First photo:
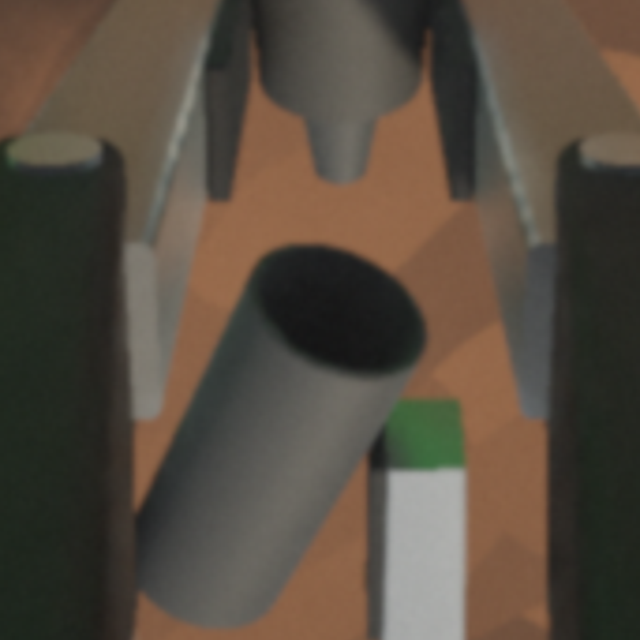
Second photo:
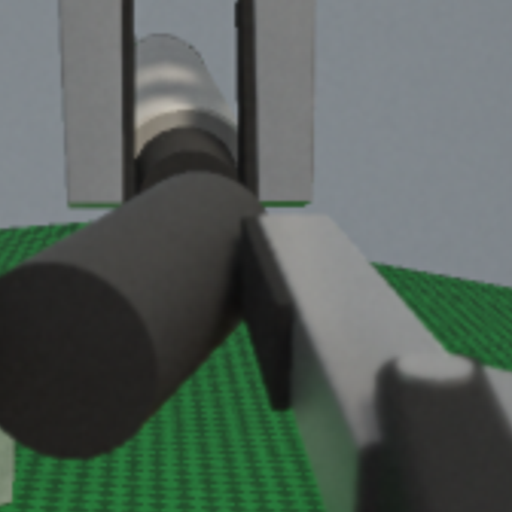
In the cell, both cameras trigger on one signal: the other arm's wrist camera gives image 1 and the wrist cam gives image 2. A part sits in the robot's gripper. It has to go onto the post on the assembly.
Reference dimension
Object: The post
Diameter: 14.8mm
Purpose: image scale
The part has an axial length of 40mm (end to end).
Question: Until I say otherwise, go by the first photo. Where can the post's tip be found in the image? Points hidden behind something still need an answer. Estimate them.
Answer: [340, 168]
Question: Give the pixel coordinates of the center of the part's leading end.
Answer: [340, 307]
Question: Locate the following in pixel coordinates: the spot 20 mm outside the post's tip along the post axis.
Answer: [340, 338]
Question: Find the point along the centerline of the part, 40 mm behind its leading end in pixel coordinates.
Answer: [204, 560]
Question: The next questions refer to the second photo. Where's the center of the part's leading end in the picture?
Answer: [203, 248]
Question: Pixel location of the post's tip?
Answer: [195, 218]
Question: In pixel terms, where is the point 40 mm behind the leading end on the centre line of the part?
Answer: [59, 362]
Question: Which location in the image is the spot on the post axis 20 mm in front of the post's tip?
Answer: [205, 261]
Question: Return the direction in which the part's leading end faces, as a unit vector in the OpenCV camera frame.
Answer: [0.36, -0.15, 0.92]
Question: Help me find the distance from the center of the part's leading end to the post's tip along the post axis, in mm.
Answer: 15.8 mm
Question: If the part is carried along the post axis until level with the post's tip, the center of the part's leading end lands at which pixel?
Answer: [194, 216]
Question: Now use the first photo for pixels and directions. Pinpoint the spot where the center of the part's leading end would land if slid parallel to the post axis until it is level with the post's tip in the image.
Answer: [340, 170]
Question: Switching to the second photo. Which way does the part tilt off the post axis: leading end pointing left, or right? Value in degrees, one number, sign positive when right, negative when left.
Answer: 20.8
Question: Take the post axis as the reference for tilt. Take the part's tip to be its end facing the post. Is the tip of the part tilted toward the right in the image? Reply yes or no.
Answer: yes
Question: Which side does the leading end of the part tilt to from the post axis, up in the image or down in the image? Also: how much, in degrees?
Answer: 0.0°
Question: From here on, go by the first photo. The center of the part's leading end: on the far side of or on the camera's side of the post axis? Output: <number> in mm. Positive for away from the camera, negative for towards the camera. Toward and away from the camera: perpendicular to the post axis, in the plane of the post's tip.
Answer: -0.3
